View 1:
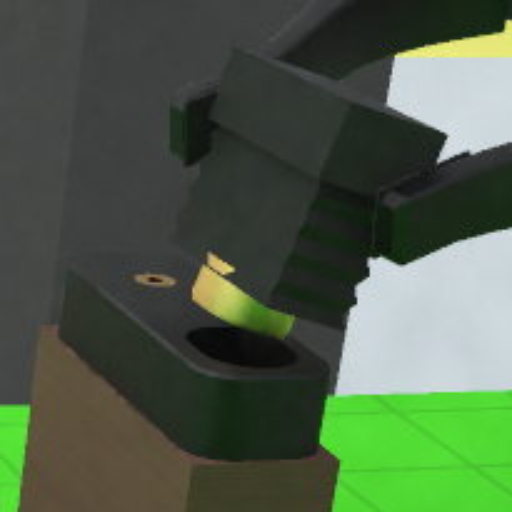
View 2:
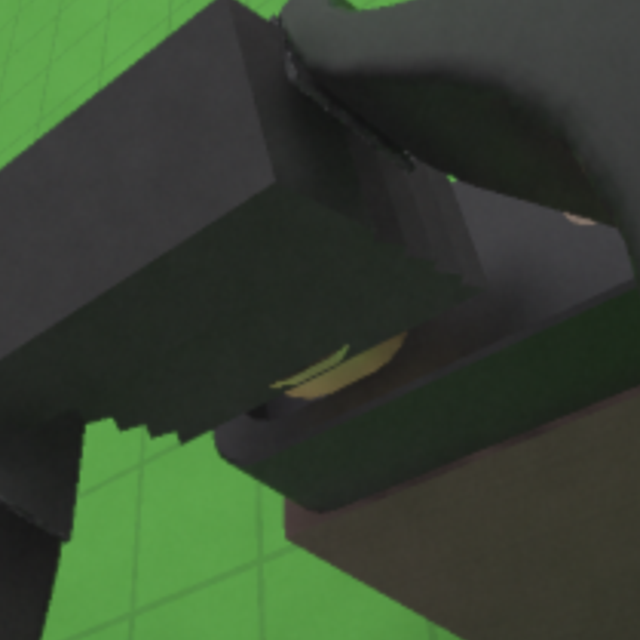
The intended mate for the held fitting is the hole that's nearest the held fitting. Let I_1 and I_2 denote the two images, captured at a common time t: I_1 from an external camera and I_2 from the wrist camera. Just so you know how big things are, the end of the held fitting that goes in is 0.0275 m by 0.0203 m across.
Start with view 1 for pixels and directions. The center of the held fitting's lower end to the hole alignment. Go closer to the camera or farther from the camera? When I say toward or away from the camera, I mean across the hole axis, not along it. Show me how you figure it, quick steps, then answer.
View 1: leading end at x=237, y=317, hole at x=241, y=347
View 2: leading end at x=337, y=322, hole at x=301, y=346
Let g be the gap along the axis, d the offset away from view 1's camera, and s the offset to the right in view 1
s ≈ -2.0 mm
In view 1 it looks 6.7 mm out along the axis: 0.95 g + 0.3 d = 6.7
In view 2 it looks -2.3 mm out along the axis: 0.78 g - 0.57 d - 0.25 s = -2.3
Solving: g = 3.8 mm, d = 10.2 mm
Answer: Closer

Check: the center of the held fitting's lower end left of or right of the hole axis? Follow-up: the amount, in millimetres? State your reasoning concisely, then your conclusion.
Leading end at x=237, y=317, hole at x=241, y=347
Gap along the axis ≈ 3.9 mm
Pushed straight in, it lands at x=234, y=333
Its miss has a component of 9.0 px left
Scale that way ≈ 4.45 px/mm
Offset = 9.0 / 4.45 = 2.0 mm
Answer: 2.0 mm left

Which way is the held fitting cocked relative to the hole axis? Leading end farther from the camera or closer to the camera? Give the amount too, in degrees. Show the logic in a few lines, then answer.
If it were straight, the held fitting would be seen about 73° from end-on
It's seen about 82° from end-on
Its tail end leans 82 - 73 = 9° farther from the camera, so its leading end points closer to the camera
Answer: 9° closer

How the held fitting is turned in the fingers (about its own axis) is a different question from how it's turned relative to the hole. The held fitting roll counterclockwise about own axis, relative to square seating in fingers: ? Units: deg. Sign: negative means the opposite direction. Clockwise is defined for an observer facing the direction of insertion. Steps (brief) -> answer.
Across its leading end, its midline runs from x=201, y=306 to x=272, y=327
Square in the fingers, that would run from x=209, y=311 to x=264, y=322
So it's rolled about 19° clockwise
Answer: -19

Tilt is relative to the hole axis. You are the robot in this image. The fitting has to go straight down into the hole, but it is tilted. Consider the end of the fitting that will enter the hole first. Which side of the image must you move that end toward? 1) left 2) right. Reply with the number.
2

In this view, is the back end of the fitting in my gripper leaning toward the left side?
No
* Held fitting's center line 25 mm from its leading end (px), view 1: x=281, y=215
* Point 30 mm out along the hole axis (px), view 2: x=168, y=252
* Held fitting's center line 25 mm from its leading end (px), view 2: x=229, y=281
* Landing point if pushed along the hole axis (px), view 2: x=353, y=334

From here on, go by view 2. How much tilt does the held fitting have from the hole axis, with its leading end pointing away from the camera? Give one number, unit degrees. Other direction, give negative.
14
